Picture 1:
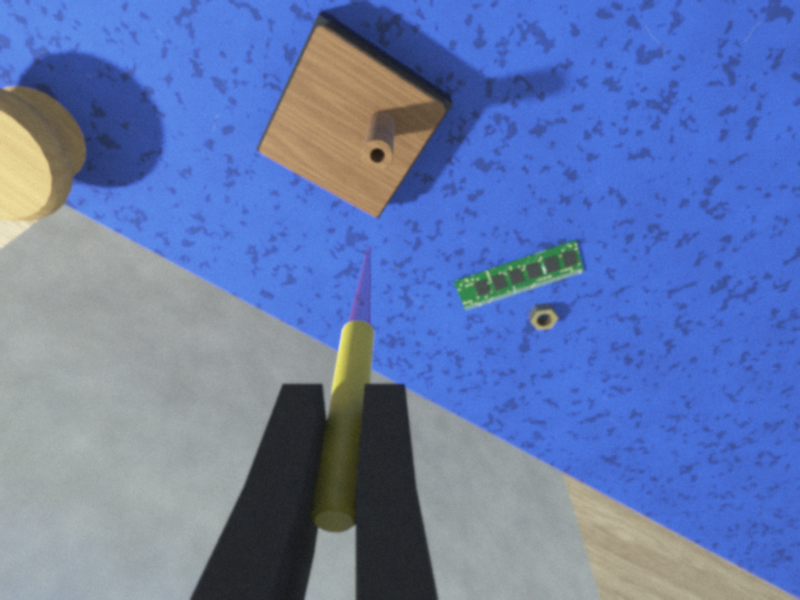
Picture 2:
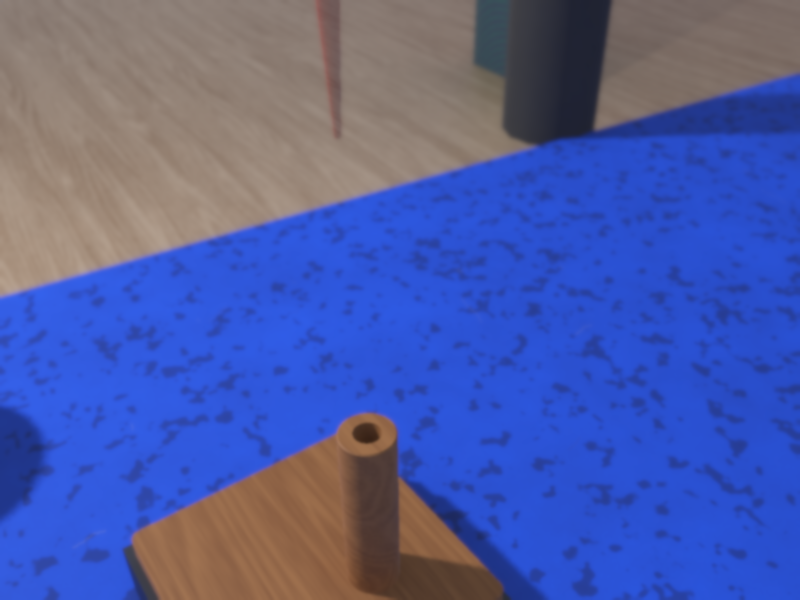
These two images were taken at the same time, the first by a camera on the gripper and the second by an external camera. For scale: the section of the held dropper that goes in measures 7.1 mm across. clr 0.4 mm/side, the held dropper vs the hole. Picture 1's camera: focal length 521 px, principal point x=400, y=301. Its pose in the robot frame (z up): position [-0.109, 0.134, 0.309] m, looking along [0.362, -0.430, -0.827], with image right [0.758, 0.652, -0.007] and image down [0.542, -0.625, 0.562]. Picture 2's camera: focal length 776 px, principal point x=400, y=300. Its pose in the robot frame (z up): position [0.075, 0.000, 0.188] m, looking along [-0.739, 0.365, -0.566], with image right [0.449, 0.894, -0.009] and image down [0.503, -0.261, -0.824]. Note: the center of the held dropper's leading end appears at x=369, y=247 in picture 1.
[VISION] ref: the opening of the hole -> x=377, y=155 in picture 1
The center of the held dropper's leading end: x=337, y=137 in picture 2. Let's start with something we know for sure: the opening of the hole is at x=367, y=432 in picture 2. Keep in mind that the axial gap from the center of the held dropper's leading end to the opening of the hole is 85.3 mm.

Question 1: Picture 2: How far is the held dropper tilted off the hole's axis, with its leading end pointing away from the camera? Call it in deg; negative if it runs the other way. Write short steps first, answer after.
Leading end at x=337, y=137
20 mm back along its center line: x=329, y=31
If it were straight, that would be at x=331, y=31
The difference has a component of 0.4 px toward the camera
At about 1.58 px/mm, that's 0.4 / 1.58 = 0.3 mm
Its back end leans asin(0.3 / 20) = 1° that way, so its leading end points away from the camera
Final answer: 1
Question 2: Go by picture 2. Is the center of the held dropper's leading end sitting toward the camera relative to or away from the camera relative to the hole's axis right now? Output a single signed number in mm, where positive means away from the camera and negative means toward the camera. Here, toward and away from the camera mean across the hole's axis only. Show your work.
Picture 2: leading end at x=337, y=137, hole at x=367, y=432
Picture 1: leading end at x=369, y=247, hole at x=377, y=155
Let g be the gap along the axis, d the offset away from picture 2's camera, and s the offset to the right in picture 2
s ≈ -3.1 mm
In picture 2 it looks 56.2 mm out along the axis: 0.72 g + 0.7 d + 0.01 s = 56.2
In picture 1 it looks 34.7 mm out along the axis: 0.32 g - 0.77 d - 0.56 s = 34.7
Solving: g = 85.3 mm, d = -7.4 mm
Final answer: -7.4
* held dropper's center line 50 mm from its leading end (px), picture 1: x=359, y=326
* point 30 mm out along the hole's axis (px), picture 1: x=374, y=176
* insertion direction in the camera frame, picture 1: [0.01, -0.56, 0.83]
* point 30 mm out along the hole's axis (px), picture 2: x=363, y=342
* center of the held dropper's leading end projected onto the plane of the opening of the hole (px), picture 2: x=356, y=453
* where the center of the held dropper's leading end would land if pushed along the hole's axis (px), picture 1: x=378, y=170
